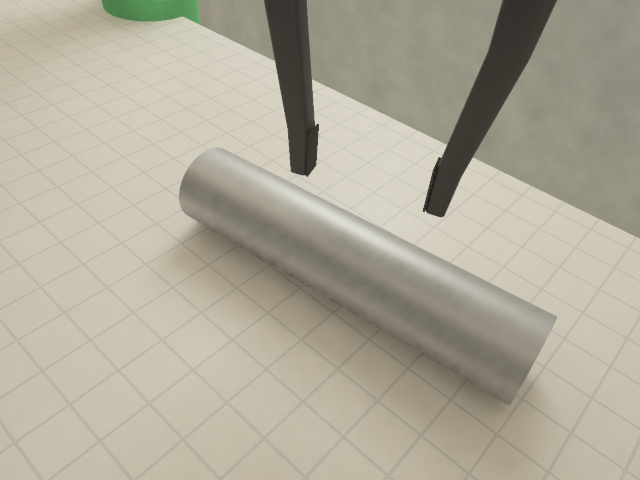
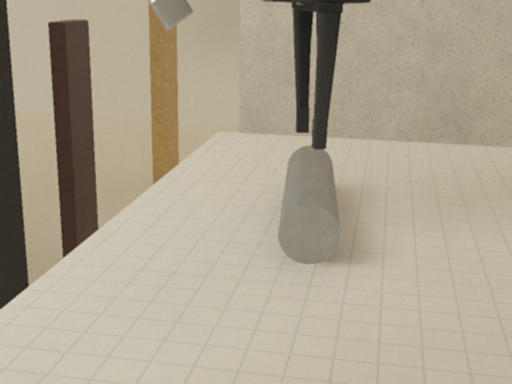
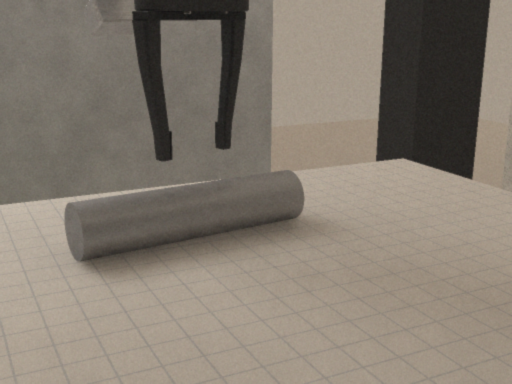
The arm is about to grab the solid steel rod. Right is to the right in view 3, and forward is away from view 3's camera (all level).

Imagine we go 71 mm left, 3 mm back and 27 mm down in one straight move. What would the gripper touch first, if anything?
Nothing
